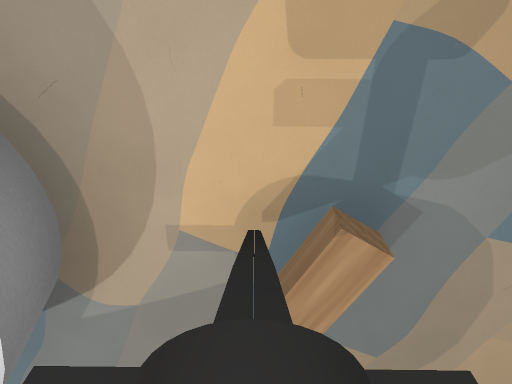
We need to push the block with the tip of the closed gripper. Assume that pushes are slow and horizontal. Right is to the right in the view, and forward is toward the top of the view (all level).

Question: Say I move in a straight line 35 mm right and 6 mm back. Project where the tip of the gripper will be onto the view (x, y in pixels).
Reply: (329, 244)

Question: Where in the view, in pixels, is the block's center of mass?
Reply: (325, 273)

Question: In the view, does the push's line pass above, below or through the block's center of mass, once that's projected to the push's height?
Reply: Above it

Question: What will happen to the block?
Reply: It slides, and turns clockwise by about 25° (seen from above).
